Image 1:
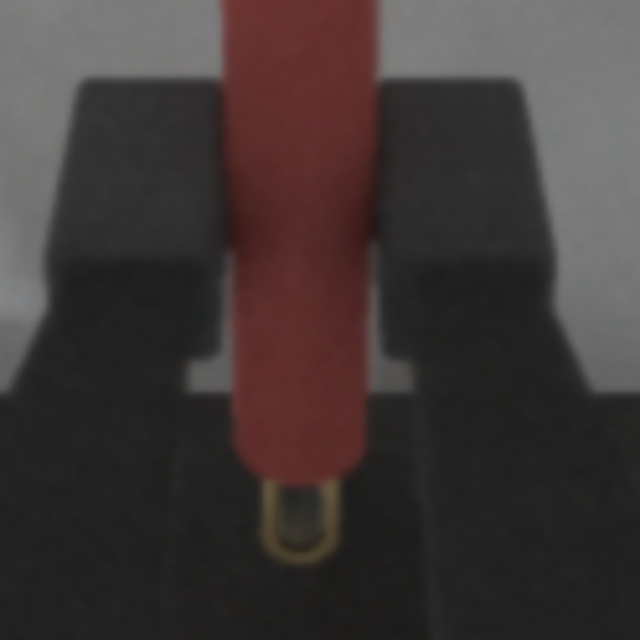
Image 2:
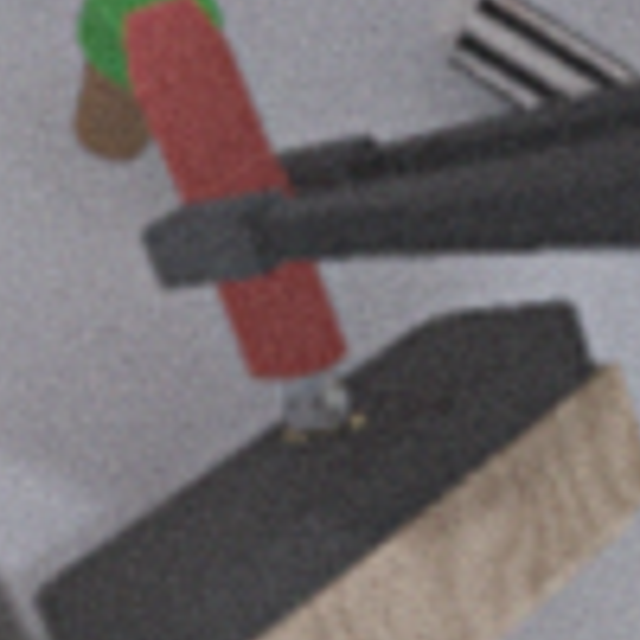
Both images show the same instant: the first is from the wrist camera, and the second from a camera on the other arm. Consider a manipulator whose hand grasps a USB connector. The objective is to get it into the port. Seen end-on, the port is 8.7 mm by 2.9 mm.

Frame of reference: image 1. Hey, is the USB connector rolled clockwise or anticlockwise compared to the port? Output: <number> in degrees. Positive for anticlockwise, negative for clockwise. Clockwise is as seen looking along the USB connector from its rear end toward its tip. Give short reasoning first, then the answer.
Across its tip, its midline runs from (279, 497) to (320, 497)
Matched to the port, that would run from (279, 497) to (320, 497)
So it's rolled about 0°
Answer: 0
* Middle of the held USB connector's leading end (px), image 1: (300, 497)
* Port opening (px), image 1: (300, 498)
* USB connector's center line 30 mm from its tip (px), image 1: (300, 74)
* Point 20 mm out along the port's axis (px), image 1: (300, 236)
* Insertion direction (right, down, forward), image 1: [0.00, 0.80, 0.59]
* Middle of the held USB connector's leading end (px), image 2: (322, 426)
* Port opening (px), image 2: (323, 427)
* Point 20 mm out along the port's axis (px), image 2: (257, 254)
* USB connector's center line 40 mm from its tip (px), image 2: (186, 76)
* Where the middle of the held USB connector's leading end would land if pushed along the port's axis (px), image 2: (323, 427)
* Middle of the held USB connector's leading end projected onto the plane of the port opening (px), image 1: (300, 498)
